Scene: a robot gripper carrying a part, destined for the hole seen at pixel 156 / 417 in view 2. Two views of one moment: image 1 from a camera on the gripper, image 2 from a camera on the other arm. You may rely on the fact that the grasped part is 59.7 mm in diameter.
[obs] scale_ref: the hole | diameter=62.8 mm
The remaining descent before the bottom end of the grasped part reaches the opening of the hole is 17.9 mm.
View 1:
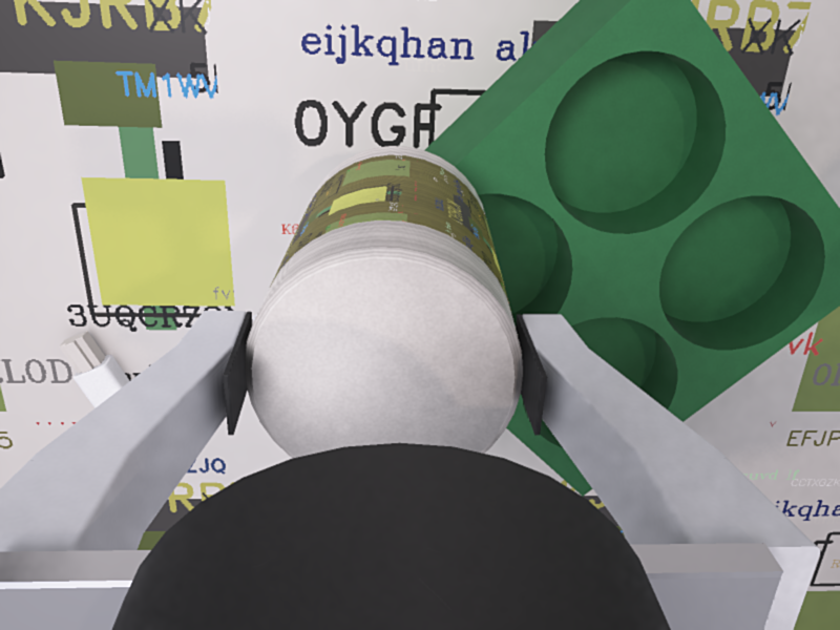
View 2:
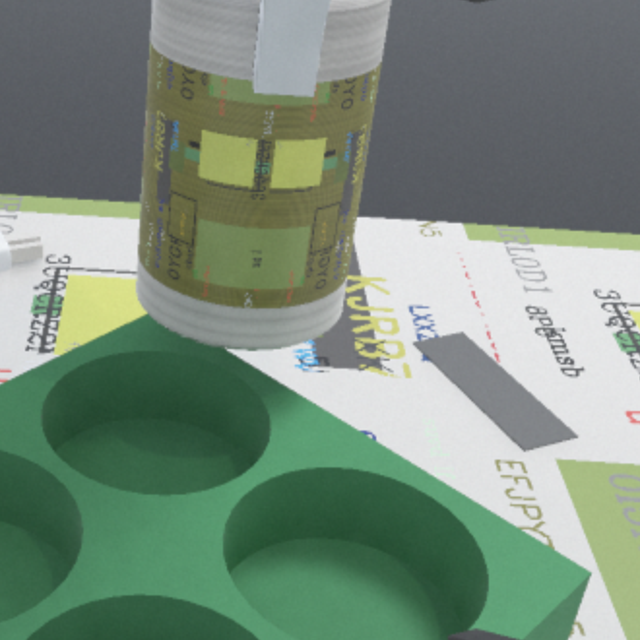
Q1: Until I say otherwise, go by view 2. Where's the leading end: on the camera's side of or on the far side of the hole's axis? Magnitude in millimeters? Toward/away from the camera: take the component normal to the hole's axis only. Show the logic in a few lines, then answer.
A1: View 2: leading end at [238, 299], hole at [156, 417]
View 1: leading end at [396, 235], hole at [487, 276]
Let g be the gap along the axis, d the offset away from view 2's camera, and s the offset to the right in view 2
s ≈ 19.9 mm
In view 2 it looks 35.5 mm out along the axis: 0.79 g + 0.62 d - 0.02 s = 35.5
In view 1 it looks -23.7 mm across the axis (right is positive): -0.91 d + 0.43 s = -23.7
Solving: g = 17.6 mm, d = 35.4 mm
Answer: 35.4 mm to the far side

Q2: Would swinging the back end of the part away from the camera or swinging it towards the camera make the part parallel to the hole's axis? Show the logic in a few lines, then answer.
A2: Leading end at [238, 299]
50 mm back along its center line: [255, 137]
If it were straight, that would be at [255, 141]
The difference has a component of 4.1 px away from the camera
At about 1.55 px/mm, that's 4.1 / 1.55 = 2.6 mm
Its back end leans asin(2.6 / 50) = 3° that way, so its leading end points towards the camera
Answer: towards
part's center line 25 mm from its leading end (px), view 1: [394, 263]
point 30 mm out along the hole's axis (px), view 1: [500, 311]
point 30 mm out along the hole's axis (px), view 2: [162, 326]
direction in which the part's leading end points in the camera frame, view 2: [-0.05, 0.87, 0.49]
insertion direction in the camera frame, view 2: [-0.04, 0.85, 0.53]
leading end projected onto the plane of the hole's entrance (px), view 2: [232, 350]
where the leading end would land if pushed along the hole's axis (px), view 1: [395, 218]
